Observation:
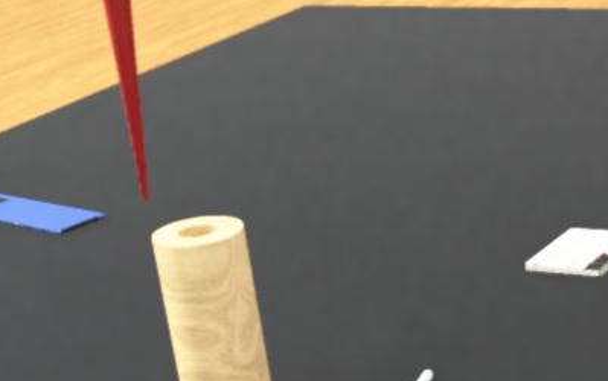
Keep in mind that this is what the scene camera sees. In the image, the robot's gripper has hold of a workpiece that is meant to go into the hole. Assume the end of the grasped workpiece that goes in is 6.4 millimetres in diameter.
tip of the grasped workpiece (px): (146, 200)
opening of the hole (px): (197, 230)
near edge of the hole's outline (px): (199, 237)
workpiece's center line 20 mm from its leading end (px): (133, 112)
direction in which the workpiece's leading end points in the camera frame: [0.03, 0.93, 0.37]
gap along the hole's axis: 7 mm
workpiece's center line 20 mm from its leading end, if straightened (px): (129, 113)
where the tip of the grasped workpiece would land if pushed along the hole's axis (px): (151, 228)
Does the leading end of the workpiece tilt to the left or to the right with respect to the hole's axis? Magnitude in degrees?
left, 3°
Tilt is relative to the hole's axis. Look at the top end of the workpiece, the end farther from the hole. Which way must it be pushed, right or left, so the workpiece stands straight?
Left
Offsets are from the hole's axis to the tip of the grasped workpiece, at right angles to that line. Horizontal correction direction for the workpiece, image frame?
right
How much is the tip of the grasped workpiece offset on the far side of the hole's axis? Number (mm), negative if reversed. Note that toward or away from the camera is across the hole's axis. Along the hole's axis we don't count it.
7
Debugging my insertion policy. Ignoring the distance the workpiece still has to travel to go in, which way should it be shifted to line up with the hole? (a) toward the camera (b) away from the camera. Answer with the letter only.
a
